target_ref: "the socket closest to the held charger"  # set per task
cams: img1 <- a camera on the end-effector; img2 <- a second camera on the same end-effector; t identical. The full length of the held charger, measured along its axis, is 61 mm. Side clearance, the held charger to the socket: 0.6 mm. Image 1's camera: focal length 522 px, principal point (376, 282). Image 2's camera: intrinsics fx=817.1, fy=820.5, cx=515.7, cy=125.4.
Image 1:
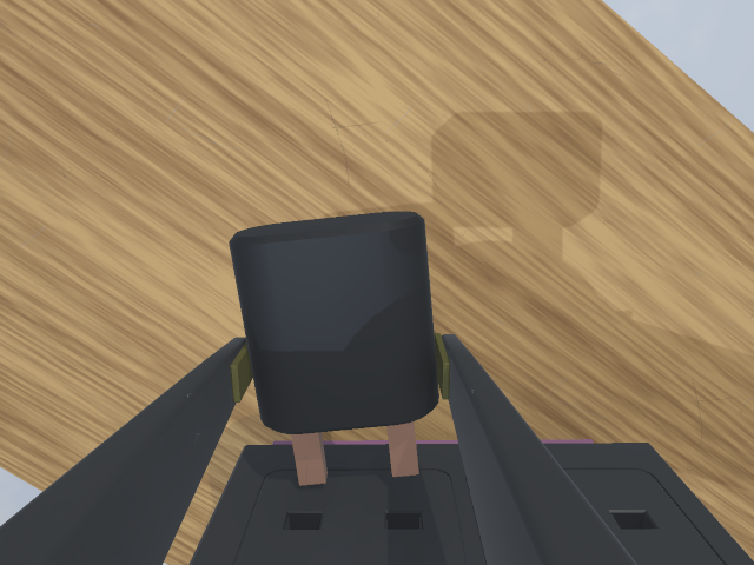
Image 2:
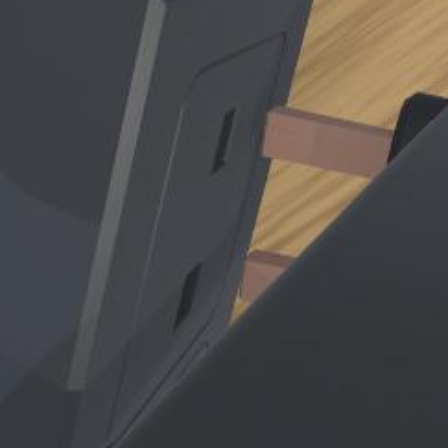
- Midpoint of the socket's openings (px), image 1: (353, 519)
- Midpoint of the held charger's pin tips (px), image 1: (359, 476)
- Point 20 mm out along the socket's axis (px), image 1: (350, 438)
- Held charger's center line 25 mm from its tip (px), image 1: (346, 380)
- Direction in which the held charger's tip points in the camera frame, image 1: [0.11, 0.96, 0.25]
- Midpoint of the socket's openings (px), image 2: (206, 219)
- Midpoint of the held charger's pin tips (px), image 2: (255, 203)
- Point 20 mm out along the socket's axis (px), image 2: (358, 263)
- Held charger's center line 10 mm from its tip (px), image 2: (325, 217)
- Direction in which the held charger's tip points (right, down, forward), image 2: [-0.98, -0.21, -0.06]
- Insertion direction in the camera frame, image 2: [-0.95, -0.30, -0.08]
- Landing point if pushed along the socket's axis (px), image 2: (233, 197)
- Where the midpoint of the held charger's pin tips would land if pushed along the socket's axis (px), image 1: (359, 487)

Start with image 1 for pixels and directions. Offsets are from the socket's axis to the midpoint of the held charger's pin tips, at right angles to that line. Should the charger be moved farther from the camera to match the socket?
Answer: No

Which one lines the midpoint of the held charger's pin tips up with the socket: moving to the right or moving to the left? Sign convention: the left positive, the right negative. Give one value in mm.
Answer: +1.7

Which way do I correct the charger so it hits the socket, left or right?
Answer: left

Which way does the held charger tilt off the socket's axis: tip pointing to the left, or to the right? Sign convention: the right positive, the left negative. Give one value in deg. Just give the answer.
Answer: +5

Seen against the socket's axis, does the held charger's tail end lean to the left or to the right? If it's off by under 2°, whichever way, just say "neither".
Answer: Left

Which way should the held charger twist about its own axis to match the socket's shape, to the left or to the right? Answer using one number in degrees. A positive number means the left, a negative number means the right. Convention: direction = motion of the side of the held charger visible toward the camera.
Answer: +1

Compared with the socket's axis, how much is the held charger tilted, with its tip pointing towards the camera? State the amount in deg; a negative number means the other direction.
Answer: 0

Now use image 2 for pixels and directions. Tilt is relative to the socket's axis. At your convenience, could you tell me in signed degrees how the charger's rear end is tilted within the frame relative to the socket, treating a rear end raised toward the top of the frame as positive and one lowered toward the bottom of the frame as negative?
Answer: +5°

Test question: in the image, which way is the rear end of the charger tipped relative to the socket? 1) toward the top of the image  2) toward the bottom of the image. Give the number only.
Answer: 1
